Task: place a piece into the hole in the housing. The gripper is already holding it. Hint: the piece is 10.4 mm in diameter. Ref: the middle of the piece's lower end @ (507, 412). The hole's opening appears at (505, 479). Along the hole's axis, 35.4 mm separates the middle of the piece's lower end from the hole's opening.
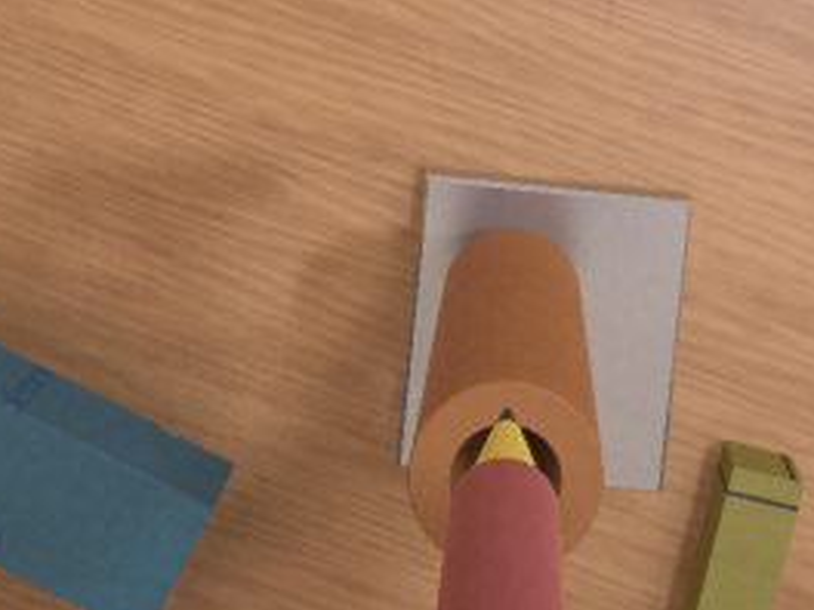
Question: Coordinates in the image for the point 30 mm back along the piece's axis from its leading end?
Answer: (501, 580)
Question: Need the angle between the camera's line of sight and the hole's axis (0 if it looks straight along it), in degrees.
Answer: 28°
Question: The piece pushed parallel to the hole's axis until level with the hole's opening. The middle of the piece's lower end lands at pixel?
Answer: (511, 294)
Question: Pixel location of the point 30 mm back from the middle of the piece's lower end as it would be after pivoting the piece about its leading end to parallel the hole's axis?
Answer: (501, 580)
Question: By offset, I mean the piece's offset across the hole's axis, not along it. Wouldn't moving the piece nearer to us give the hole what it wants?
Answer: No
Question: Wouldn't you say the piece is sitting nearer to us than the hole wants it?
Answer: Yes
